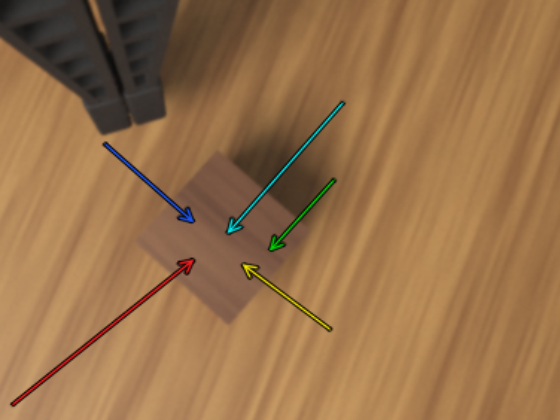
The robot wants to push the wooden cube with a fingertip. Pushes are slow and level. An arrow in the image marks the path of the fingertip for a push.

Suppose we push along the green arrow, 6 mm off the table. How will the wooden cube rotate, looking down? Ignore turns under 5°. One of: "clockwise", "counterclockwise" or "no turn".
clockwise
